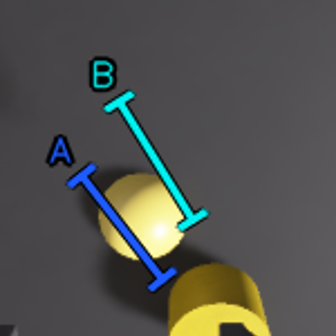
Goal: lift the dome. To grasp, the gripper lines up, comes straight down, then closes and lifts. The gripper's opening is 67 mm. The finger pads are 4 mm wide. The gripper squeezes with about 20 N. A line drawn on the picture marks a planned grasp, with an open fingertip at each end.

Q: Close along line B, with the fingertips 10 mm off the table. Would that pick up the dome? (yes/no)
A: no
